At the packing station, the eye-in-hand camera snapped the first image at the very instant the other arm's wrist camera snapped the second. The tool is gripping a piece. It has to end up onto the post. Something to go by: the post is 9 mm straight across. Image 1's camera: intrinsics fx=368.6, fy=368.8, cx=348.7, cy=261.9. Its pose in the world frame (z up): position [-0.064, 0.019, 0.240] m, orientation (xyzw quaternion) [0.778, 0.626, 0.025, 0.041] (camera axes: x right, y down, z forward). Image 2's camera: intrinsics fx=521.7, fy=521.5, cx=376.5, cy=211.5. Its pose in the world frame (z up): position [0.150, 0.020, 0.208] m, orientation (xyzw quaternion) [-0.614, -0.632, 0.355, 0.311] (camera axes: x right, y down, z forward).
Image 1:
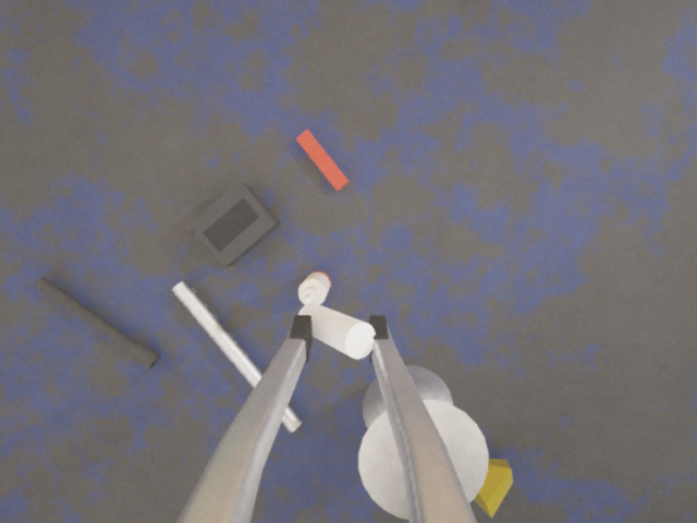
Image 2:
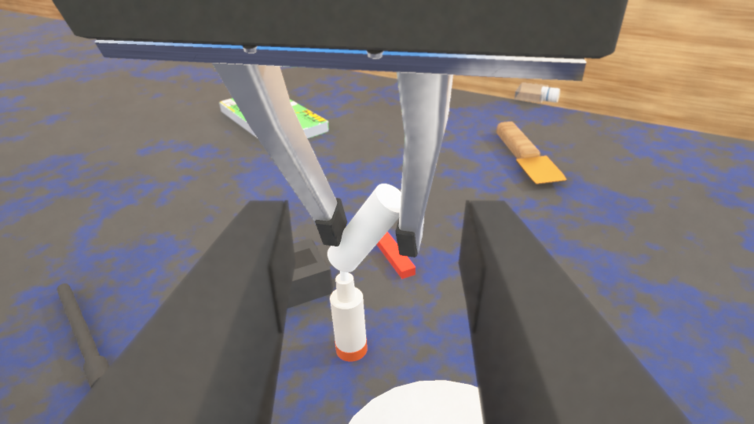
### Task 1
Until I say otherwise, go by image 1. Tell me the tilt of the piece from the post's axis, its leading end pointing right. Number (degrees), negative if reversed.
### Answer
-34

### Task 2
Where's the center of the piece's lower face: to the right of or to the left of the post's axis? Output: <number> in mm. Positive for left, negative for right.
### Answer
-2.5

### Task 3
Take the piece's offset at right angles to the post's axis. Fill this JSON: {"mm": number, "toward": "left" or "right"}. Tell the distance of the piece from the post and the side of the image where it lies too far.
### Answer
{"mm": 2.5, "toward": "right"}

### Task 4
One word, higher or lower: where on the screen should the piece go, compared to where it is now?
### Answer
higher

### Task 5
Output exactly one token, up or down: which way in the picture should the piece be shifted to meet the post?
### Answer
up
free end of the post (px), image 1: (307, 299)
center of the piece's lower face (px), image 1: (310, 317)
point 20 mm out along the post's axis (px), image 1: (302, 308)
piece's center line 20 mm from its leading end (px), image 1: (332, 327)
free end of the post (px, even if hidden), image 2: (343, 265)
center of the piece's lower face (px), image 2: (341, 258)
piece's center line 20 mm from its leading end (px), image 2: (364, 231)
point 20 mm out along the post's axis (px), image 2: (339, 230)
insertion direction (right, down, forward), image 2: [0.04, 0.83, 0.55]
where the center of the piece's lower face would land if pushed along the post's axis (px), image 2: (343, 276)
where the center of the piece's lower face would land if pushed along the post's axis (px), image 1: (313, 313)
